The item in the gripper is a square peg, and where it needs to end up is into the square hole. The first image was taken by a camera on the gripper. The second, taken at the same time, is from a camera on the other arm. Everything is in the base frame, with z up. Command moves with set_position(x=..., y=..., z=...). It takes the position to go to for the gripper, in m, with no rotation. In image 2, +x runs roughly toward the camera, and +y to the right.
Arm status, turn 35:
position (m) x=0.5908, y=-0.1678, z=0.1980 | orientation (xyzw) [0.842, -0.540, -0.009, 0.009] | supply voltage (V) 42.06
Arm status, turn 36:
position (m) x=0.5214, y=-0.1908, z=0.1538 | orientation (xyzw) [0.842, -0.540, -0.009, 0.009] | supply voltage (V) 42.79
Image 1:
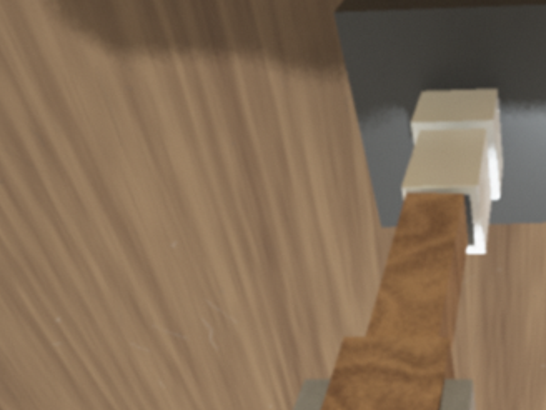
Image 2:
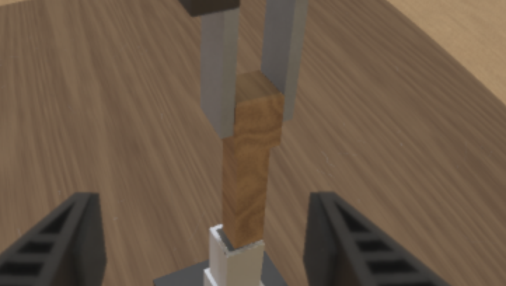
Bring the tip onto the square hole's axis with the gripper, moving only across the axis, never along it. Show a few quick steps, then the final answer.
Now at x=0.5214, y=-0.1908, z=0.1538
Move by x=-0.0028, y=-0.0021, z=0.0000
x: 0.5214 - 0.0028 = 0.5186
y: -0.1908 - 0.0021 = -0.1929
z: 0.1538 + 0.0000 = 0.1538
Answer: set_position(x=0.5186, y=-0.1929, z=0.1538)
